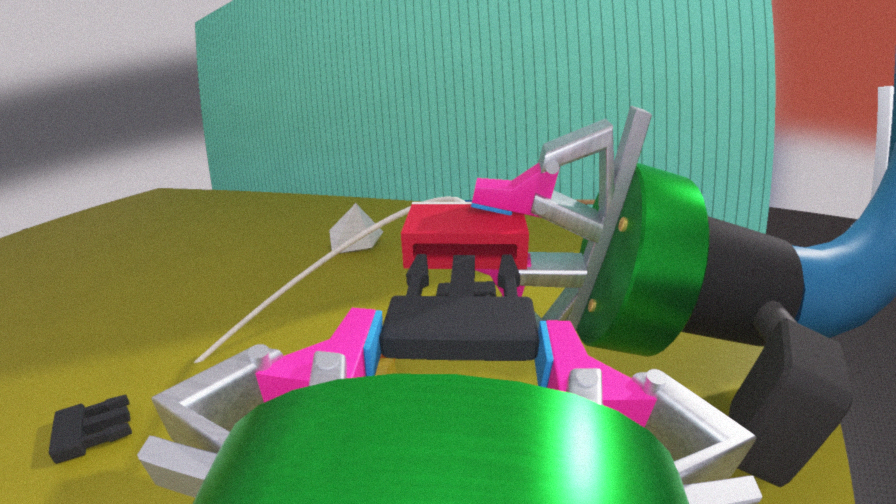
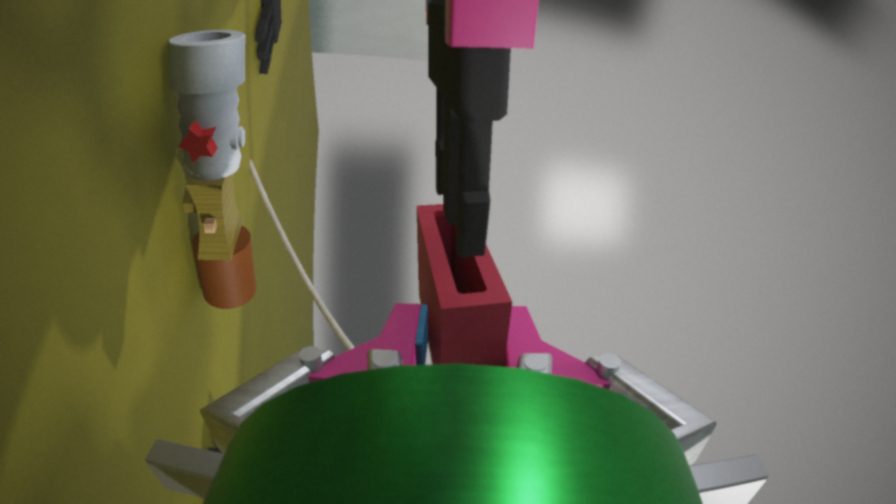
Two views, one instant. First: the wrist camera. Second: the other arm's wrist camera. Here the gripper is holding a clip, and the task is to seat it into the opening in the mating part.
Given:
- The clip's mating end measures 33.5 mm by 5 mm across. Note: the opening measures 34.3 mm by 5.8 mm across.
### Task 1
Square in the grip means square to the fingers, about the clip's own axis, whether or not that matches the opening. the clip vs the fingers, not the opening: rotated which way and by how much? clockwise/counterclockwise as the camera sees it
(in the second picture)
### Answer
counterclockwise, 4°

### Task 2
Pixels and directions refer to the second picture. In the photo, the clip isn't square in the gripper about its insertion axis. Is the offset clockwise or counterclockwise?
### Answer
Counterclockwise

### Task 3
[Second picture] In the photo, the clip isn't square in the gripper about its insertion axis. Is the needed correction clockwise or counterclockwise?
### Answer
Clockwise
